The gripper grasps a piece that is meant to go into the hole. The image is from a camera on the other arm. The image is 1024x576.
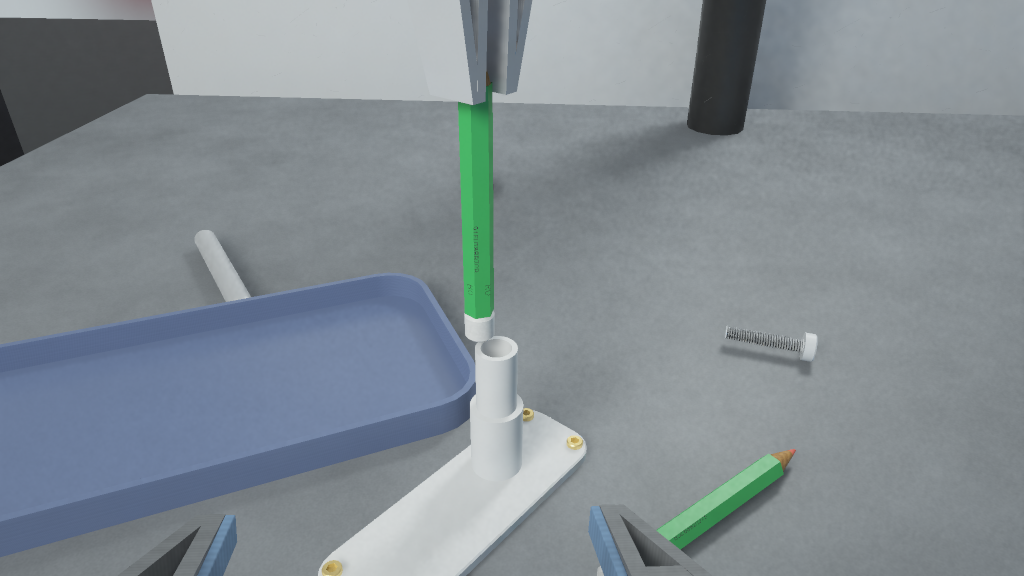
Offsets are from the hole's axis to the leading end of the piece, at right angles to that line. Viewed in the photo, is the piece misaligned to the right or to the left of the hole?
Left
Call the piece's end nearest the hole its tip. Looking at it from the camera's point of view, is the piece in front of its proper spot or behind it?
behind
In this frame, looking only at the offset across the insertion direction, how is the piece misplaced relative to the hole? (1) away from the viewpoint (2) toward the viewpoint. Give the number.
1
